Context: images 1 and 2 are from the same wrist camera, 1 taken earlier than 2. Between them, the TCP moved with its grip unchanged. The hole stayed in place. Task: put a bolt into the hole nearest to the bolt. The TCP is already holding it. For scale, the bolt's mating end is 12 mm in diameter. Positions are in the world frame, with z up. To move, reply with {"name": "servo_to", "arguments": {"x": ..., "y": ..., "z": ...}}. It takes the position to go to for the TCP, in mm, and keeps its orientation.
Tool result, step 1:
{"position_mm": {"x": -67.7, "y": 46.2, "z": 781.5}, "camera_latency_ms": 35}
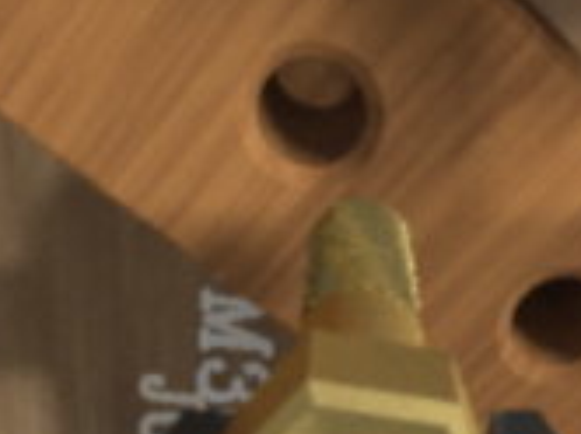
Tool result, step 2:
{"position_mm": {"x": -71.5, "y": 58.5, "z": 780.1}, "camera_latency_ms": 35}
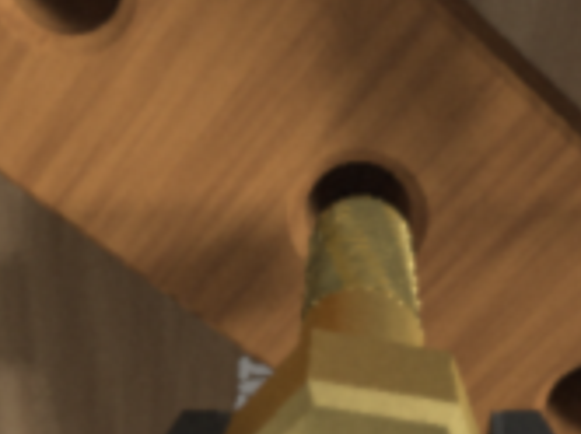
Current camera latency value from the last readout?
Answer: 35 ms
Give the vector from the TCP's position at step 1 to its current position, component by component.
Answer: {"x": -3.8, "y": 12.3, "z": -1.4}
